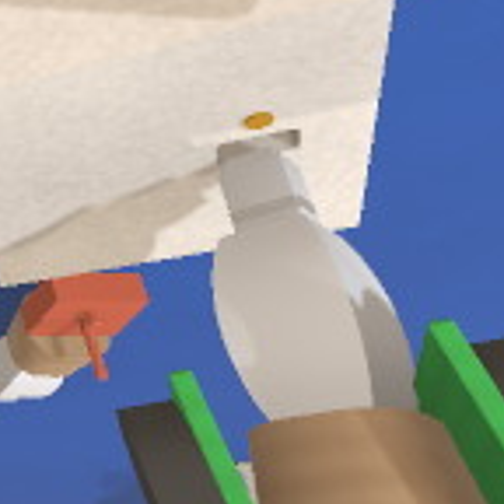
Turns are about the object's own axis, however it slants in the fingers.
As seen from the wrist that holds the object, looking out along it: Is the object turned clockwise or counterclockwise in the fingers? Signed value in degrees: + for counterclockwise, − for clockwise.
26
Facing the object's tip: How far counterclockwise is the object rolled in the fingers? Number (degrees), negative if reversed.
-26
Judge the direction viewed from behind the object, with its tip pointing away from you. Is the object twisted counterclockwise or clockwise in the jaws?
counterclockwise
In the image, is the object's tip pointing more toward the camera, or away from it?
away
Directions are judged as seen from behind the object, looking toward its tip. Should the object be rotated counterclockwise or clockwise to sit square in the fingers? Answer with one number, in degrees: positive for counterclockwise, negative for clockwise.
-26
